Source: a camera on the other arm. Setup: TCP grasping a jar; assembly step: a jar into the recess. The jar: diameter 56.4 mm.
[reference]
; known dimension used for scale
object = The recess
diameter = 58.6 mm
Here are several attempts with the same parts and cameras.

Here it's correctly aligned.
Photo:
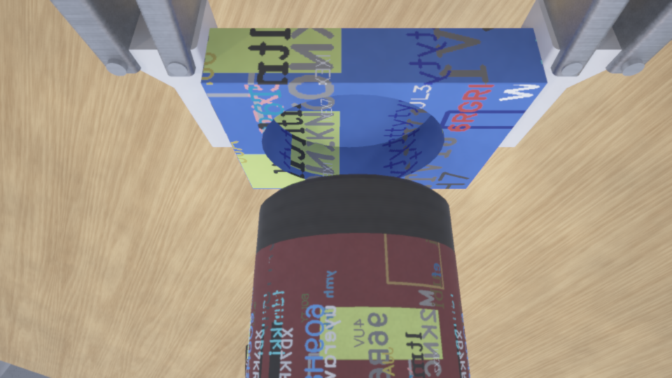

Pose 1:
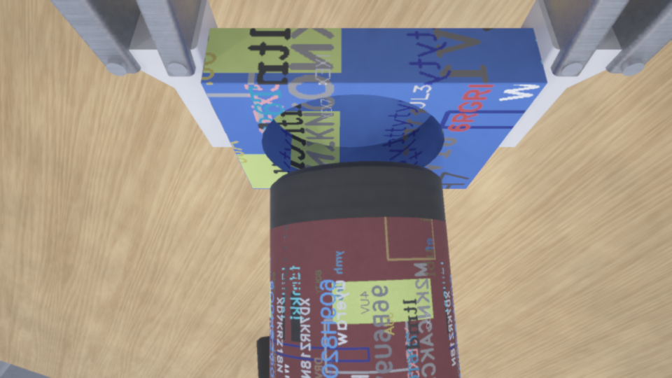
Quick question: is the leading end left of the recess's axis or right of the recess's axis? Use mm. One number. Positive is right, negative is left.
0.7
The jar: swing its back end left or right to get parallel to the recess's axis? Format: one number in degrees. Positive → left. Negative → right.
1
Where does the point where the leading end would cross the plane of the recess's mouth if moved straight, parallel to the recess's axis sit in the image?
[354, 159]
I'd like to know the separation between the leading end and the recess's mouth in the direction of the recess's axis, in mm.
8.7 mm

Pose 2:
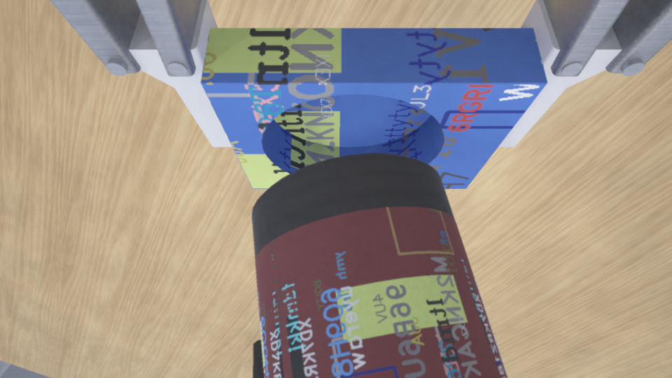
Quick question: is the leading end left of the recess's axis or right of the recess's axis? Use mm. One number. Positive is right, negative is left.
-2.0
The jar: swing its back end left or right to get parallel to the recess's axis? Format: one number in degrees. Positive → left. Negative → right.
10
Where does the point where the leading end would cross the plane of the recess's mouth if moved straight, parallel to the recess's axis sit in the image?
[345, 144]
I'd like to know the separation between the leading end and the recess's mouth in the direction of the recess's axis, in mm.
19.3 mm

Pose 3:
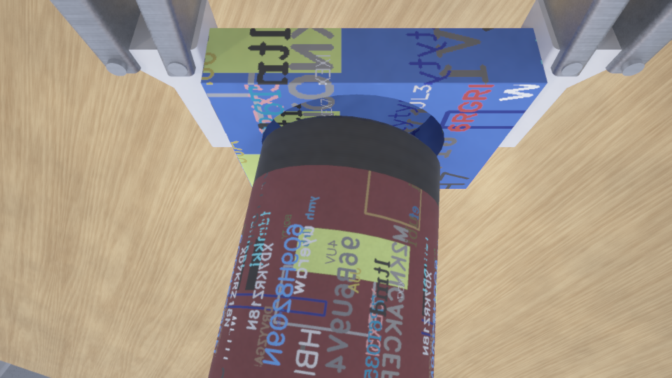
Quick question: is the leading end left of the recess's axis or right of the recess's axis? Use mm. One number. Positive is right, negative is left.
-0.8
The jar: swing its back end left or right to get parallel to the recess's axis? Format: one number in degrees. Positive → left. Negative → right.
-8
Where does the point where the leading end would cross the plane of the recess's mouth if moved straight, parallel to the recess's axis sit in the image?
[349, 148]
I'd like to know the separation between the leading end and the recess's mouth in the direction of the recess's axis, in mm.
4.6 mm

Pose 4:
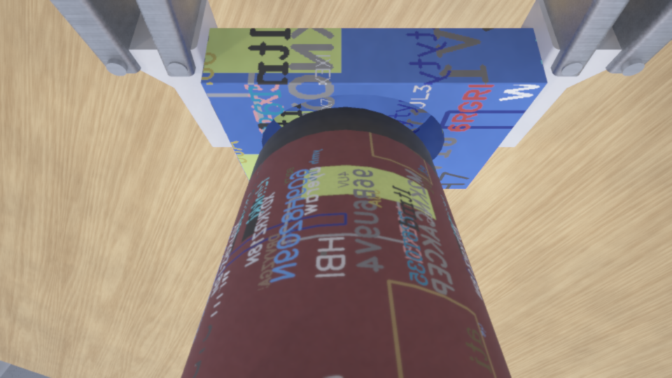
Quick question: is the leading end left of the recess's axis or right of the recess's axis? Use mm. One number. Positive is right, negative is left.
-2.8
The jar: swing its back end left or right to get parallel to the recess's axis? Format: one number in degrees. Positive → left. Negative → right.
0
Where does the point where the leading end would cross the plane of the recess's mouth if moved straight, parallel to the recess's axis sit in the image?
[343, 148]
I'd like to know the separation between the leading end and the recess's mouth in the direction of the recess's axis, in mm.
14.2 mm

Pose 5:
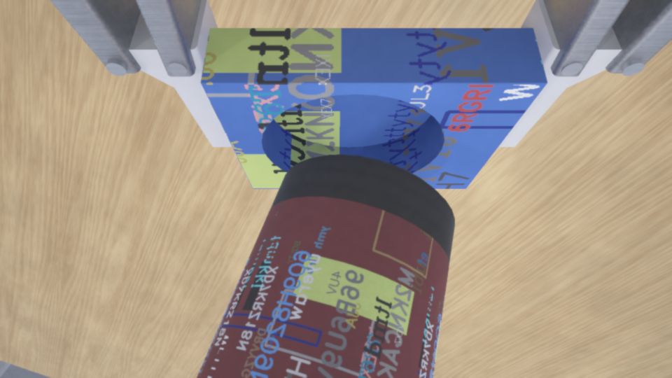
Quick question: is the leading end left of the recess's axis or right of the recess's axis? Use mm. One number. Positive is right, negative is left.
4.1
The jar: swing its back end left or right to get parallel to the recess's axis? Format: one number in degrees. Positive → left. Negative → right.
-16
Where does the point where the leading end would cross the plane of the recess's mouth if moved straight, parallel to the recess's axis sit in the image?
[364, 159]
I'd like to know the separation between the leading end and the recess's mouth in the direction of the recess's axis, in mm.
17.1 mm

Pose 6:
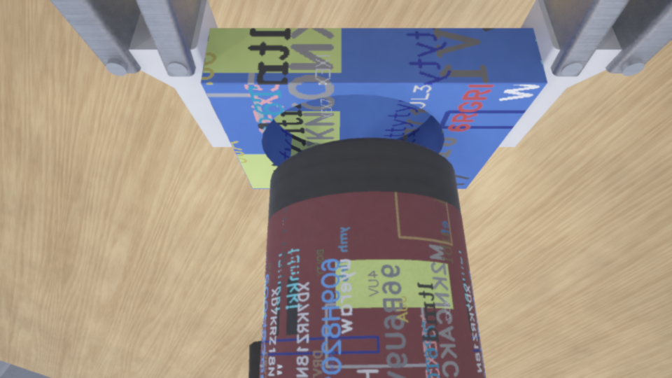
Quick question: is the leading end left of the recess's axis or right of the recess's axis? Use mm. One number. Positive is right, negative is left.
2.6
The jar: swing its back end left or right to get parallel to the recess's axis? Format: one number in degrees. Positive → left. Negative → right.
1
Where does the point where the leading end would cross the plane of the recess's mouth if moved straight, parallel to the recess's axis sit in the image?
[360, 148]
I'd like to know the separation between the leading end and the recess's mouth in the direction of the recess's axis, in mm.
11.3 mm

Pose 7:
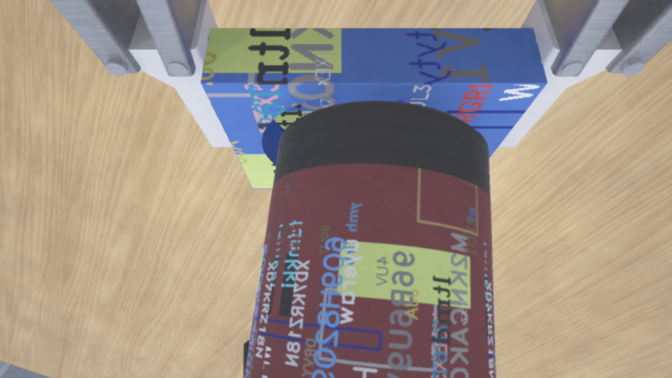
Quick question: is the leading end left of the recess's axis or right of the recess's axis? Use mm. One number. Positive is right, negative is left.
8.6
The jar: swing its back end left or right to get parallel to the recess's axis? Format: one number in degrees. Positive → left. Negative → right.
-6
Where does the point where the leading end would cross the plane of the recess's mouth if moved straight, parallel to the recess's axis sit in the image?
[379, 122]
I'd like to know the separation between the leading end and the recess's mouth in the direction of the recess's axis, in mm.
9.0 mm
